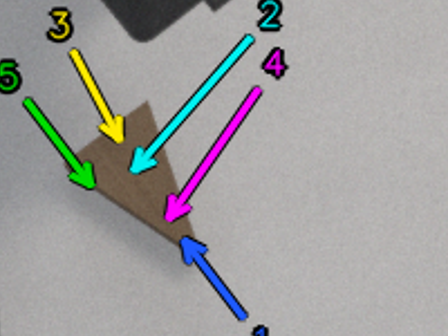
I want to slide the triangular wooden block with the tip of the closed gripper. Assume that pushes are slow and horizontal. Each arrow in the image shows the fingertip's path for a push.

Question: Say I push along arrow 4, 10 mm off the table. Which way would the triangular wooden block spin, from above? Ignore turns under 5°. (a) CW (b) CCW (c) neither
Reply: a
